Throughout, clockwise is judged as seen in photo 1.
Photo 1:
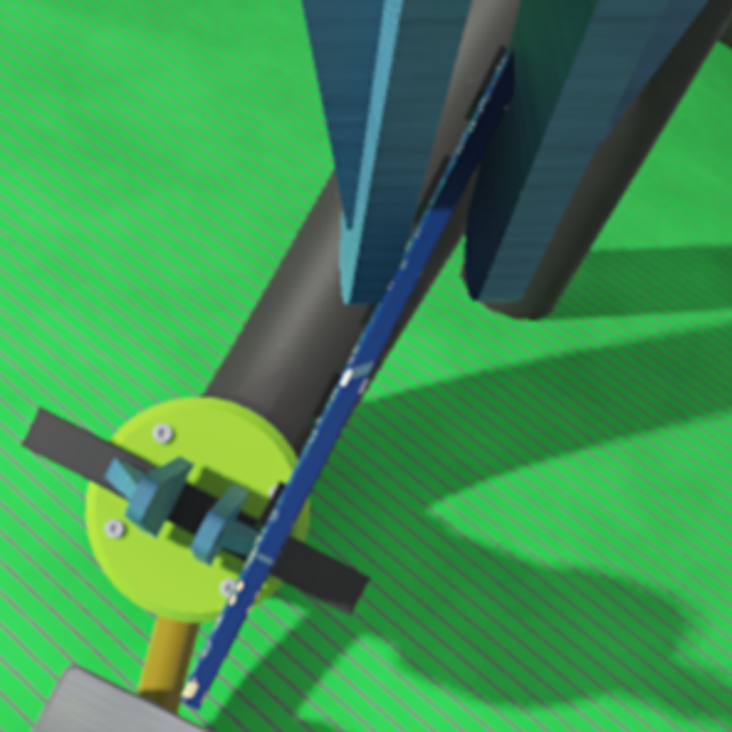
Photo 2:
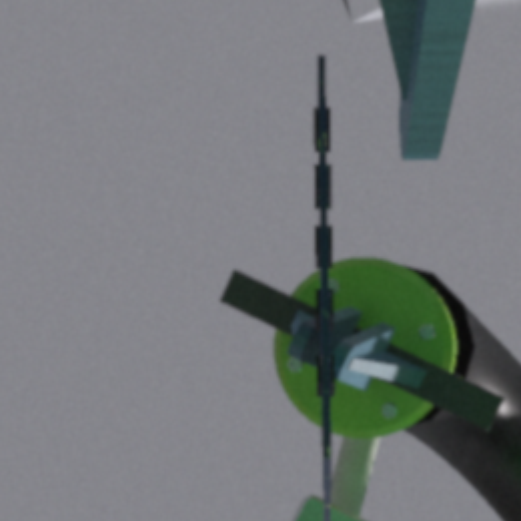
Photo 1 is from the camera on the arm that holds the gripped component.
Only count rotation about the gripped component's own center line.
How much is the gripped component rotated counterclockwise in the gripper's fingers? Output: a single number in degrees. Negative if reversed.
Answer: -28
